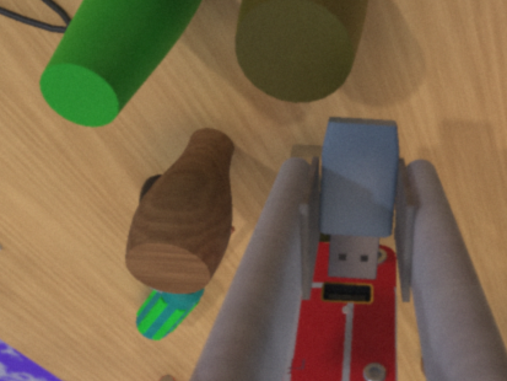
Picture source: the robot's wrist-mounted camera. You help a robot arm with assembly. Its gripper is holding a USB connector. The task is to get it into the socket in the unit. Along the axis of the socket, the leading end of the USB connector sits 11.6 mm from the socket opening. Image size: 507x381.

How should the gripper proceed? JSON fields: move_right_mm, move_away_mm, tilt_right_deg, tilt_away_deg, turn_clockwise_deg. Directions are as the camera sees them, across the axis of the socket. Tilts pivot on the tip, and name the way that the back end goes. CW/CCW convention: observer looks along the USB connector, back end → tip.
{"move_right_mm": -1.2, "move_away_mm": 2.4, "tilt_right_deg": -3, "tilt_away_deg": -26, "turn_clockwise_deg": 2}
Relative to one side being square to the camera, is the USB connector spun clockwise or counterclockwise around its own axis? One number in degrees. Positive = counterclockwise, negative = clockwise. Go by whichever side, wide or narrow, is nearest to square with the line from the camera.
+2
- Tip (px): (351, 274)
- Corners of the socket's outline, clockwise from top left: (324, 283), (371, 285), (370, 302), (322, 299)
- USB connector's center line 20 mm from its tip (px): (357, 199)
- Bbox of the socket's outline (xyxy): [322, 283, 371, 302]
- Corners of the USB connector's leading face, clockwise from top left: (328, 268), (375, 271), (376, 280), (327, 277)
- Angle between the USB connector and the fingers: 92°
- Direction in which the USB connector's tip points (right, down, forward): [-0.06, 0.95, 0.32]
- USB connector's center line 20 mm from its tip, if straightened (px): (352, 221)
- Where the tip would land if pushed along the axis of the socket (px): (351, 300)
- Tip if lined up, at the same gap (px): (347, 266)
